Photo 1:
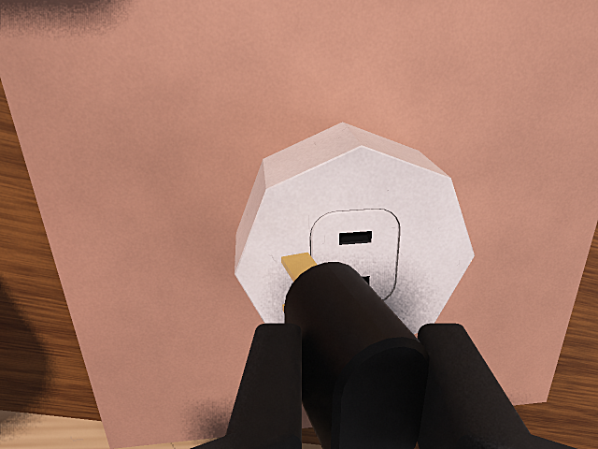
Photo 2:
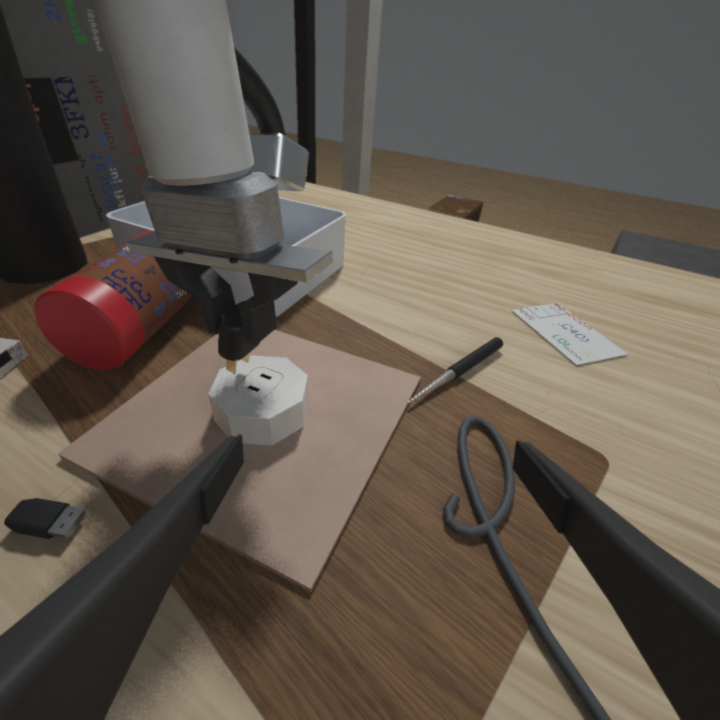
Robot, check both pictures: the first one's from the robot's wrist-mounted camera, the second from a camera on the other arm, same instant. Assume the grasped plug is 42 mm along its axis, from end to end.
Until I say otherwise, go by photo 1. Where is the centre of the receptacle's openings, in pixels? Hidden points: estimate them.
[354, 260]
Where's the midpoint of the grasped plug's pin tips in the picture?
[294, 280]
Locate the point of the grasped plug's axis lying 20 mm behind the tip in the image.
[327, 332]
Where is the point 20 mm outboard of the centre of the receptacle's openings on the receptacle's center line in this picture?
[375, 308]
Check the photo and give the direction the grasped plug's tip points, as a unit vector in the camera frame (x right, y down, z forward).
[-0.34, -0.40, 0.85]
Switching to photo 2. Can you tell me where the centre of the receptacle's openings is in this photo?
[259, 382]
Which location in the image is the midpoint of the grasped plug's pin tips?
[237, 366]
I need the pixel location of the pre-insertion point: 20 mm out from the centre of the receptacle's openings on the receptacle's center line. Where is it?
[256, 356]
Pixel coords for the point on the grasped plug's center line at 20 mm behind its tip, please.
[240, 342]
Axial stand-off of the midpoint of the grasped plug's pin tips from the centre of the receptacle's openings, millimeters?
6.9 mm
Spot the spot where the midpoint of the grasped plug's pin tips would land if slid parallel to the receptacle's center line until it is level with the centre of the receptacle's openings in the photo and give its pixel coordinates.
[239, 374]
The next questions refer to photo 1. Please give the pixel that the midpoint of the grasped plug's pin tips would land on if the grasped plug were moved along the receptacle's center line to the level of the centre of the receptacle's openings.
[291, 265]
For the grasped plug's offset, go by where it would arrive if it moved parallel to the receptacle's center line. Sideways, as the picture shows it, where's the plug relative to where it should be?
Too far left
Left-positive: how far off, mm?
15.2 mm
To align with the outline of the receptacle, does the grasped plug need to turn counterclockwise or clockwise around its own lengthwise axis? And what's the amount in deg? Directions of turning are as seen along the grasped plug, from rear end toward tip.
1° counterclockwise
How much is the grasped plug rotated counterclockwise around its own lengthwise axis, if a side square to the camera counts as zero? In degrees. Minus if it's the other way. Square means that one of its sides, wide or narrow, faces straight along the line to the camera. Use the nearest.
-27
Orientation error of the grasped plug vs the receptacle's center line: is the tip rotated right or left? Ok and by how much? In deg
13° left
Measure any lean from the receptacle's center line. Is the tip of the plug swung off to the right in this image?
No.
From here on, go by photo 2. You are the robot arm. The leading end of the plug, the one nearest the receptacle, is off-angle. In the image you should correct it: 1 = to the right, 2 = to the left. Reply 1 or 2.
1
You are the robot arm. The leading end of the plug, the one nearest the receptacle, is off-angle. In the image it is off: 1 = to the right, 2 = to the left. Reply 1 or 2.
2
